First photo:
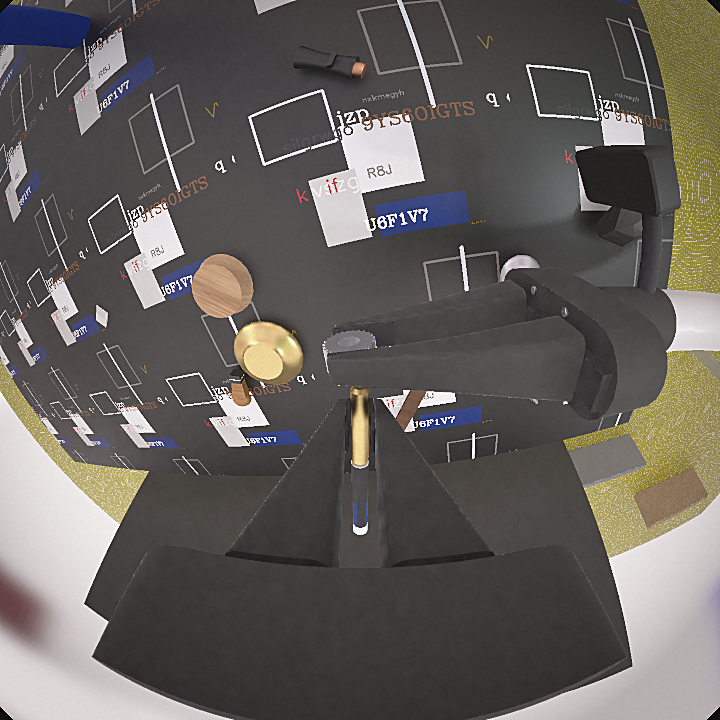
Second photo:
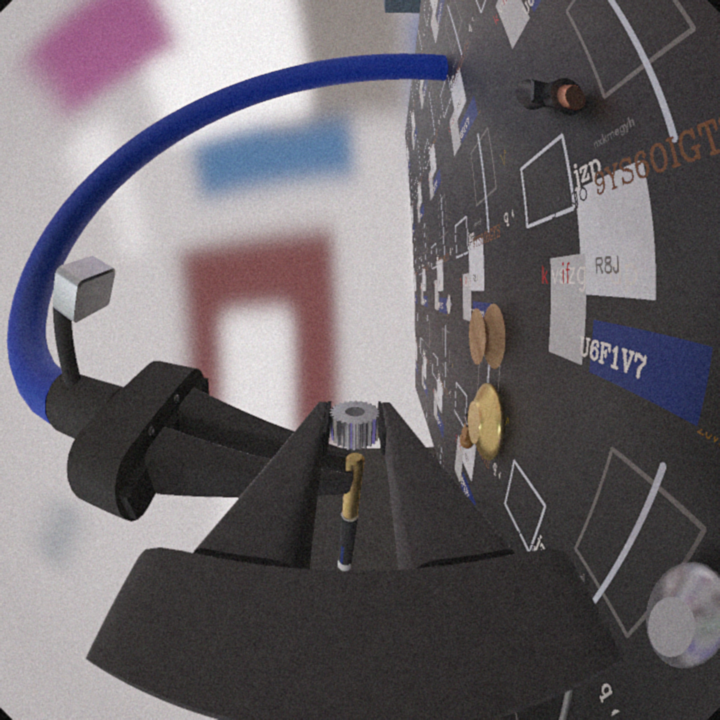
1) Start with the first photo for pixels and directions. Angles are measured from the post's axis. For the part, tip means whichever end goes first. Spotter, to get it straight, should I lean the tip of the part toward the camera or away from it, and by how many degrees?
Toward the camera, 4°
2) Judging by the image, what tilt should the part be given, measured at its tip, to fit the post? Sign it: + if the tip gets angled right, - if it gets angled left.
-7°
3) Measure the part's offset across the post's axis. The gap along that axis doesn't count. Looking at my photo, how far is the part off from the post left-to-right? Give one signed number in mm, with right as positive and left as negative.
-3.7 mm
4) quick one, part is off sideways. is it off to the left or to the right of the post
to the left
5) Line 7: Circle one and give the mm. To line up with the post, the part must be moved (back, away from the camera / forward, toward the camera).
Back, away from the camera, 1.4 mm
